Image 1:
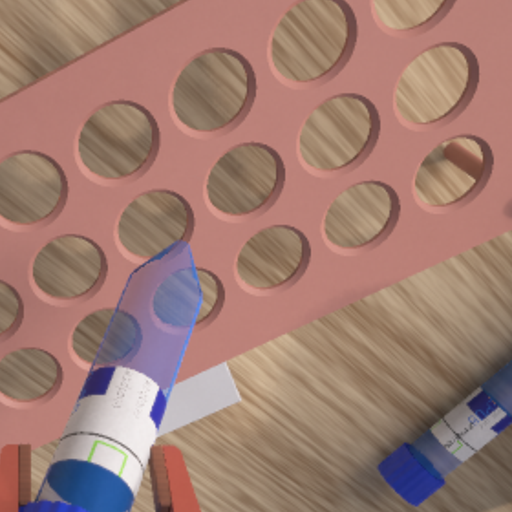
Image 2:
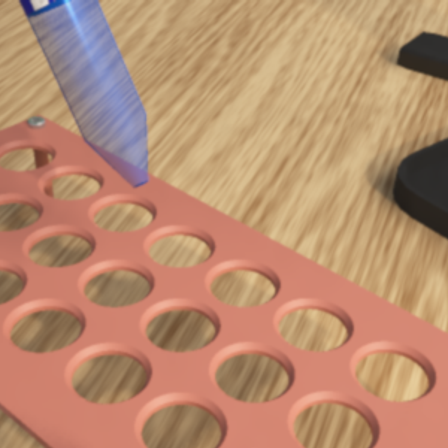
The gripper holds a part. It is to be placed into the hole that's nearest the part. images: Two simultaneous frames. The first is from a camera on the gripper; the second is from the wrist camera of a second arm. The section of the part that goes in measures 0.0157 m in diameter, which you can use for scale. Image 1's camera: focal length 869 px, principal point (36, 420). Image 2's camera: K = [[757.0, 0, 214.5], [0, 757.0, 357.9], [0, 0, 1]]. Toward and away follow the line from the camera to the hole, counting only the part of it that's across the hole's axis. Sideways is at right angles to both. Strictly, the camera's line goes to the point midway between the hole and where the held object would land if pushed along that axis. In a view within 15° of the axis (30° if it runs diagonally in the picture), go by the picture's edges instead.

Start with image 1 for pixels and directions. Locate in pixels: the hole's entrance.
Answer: (154, 228)

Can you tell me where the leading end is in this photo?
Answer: (181, 247)

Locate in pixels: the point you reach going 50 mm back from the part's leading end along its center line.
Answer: (113, 426)

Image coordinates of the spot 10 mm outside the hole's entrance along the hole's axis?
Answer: (163, 246)

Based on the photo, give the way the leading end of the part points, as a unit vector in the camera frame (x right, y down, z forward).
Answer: [0.34, -0.76, 0.56]

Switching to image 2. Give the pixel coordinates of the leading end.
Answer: (140, 184)

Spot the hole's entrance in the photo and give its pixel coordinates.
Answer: (116, 282)

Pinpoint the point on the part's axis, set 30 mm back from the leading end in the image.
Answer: (85, 59)

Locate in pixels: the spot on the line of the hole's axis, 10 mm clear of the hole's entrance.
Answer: (114, 251)

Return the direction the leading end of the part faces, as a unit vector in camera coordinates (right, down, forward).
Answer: [0.38, 0.84, 0.38]

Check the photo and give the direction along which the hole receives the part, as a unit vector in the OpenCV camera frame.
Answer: [-0.03, 0.72, 0.69]

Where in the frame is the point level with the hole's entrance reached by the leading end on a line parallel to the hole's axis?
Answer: (144, 274)

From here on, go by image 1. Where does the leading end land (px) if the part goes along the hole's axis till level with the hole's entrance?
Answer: (153, 197)

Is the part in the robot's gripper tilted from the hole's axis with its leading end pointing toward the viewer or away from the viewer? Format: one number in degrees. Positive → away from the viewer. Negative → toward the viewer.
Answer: -1

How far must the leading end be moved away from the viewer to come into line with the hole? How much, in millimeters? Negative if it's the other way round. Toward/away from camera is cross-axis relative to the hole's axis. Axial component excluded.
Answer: +7.3

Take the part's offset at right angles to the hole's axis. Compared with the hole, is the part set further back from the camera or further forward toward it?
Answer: Further forward

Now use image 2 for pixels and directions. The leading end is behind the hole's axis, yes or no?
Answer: yes

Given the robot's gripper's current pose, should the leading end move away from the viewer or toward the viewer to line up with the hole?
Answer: toward
